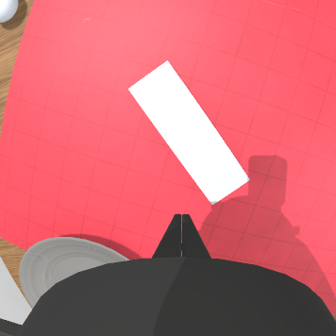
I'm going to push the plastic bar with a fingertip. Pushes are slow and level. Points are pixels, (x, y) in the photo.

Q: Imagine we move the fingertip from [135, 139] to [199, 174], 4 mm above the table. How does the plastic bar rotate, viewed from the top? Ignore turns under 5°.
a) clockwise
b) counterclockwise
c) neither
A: b
